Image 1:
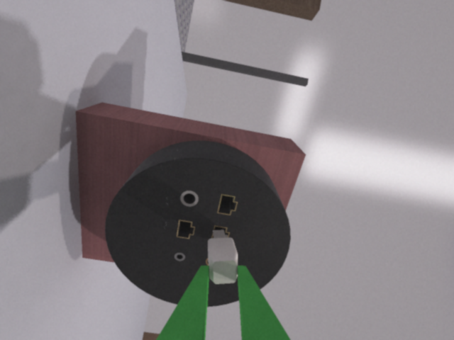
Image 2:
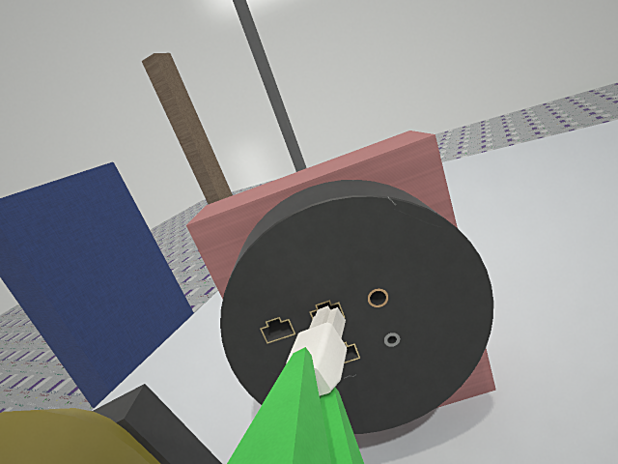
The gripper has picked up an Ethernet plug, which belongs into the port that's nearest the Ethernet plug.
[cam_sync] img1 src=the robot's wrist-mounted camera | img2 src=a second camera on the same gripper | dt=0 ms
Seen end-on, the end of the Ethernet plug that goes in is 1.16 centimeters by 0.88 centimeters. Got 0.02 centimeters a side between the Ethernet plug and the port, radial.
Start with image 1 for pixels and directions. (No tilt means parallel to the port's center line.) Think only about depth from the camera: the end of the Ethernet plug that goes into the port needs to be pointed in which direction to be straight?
Toward the camera
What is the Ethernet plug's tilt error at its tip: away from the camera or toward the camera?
The tip is off by 15° away from the camera.
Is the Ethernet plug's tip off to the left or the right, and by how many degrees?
The left, 5°
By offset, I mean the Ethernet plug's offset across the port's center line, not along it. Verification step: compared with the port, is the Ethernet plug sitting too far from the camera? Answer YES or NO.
YES
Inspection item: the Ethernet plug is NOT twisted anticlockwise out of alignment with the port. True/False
False
